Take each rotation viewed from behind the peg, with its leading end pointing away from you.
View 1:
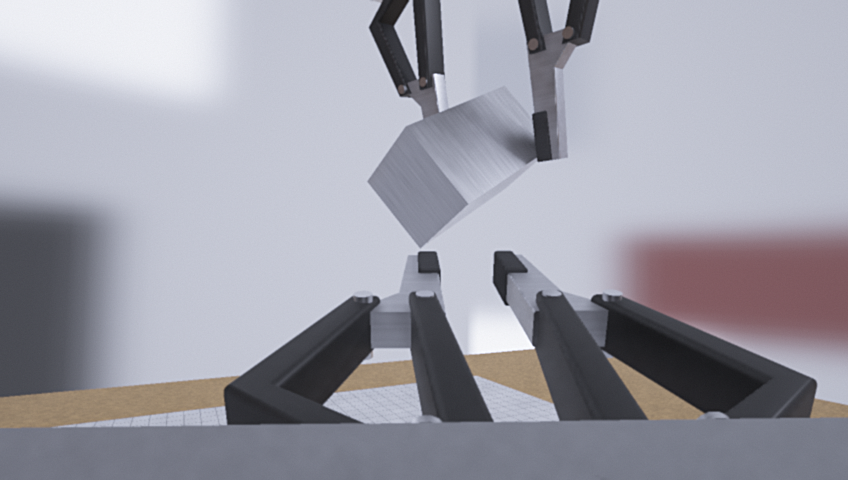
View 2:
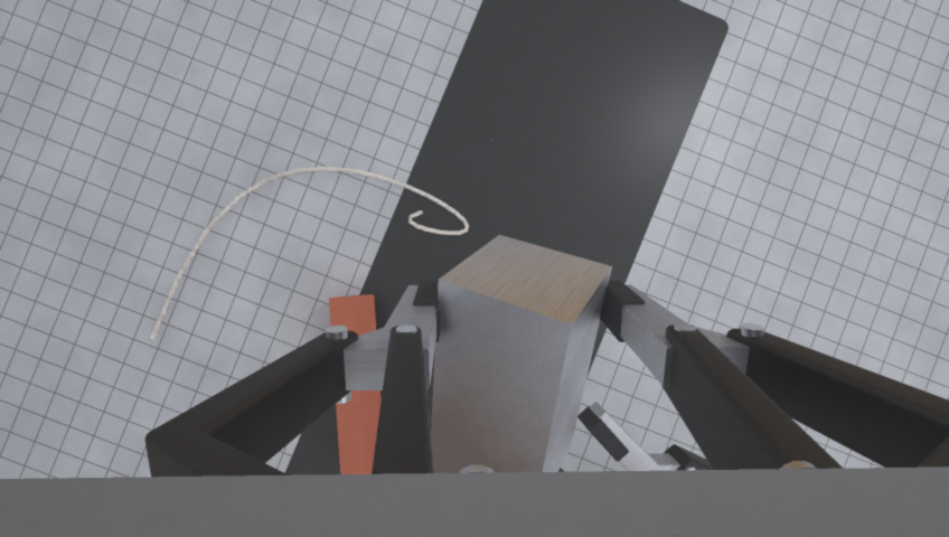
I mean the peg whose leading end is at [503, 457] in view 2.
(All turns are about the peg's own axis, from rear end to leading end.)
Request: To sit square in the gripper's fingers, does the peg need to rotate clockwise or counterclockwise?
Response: Counterclockwise
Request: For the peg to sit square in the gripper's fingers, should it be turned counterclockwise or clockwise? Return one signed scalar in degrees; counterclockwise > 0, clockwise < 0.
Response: 30
